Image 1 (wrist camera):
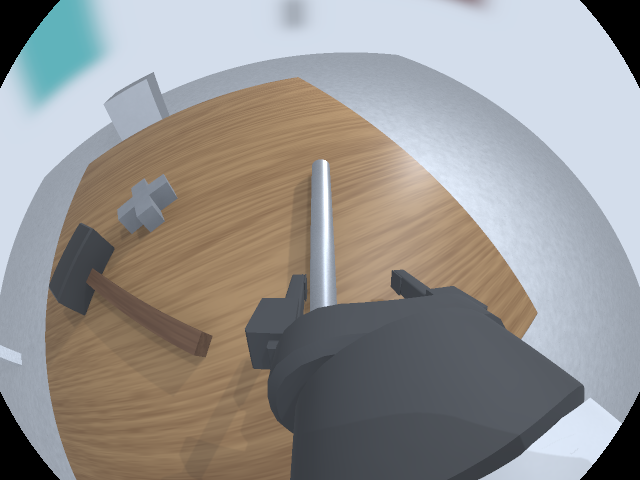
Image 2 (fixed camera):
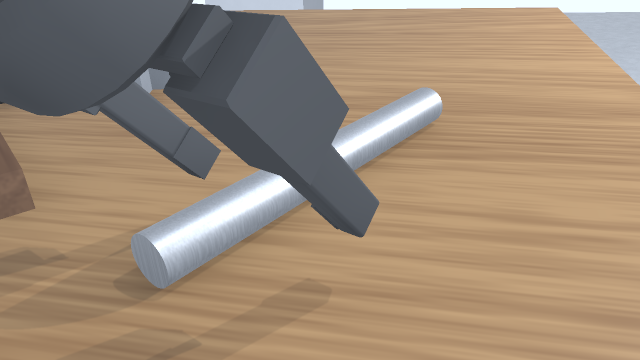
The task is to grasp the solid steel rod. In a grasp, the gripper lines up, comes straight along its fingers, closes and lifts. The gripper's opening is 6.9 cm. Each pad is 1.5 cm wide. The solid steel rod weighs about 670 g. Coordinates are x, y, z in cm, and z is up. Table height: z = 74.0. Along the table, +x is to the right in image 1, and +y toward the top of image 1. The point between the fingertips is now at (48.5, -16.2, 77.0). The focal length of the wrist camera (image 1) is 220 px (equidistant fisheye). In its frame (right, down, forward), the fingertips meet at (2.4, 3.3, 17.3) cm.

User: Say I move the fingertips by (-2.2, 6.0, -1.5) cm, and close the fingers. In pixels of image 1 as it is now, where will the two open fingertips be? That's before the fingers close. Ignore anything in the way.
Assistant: (286, 230) and (356, 228)

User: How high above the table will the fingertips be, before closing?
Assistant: 1.4 cm

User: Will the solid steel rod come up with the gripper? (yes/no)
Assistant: yes

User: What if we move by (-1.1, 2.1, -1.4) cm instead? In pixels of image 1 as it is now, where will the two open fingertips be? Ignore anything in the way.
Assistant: (295, 266) and (371, 263)

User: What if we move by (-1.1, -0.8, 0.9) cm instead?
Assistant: (291, 288) and (382, 284)
